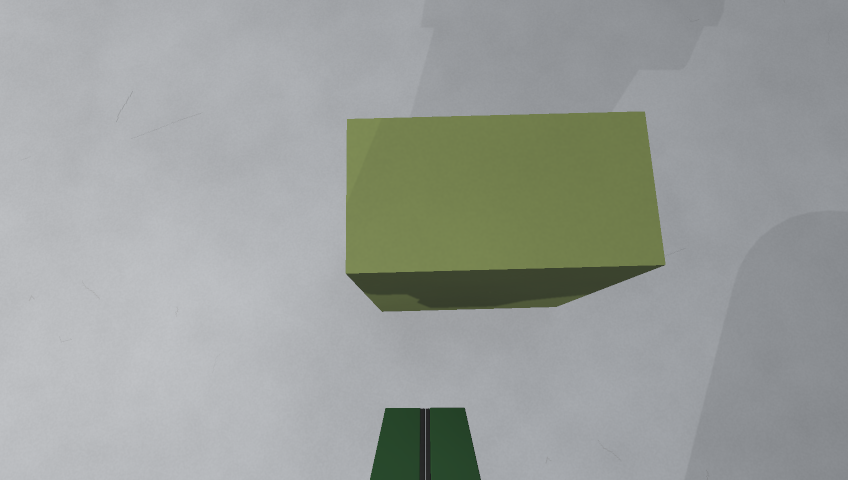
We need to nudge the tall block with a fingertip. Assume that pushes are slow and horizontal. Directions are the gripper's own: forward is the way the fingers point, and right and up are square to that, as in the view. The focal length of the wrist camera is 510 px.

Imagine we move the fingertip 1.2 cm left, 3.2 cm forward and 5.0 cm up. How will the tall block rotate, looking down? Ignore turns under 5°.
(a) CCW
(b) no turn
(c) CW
c

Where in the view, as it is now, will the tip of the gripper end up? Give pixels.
(383, 222)

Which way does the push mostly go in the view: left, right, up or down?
up

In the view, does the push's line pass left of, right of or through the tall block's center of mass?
Left of it

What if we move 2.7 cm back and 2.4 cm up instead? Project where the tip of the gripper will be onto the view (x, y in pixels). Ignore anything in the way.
(425, 438)

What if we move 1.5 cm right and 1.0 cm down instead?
(479, 466)
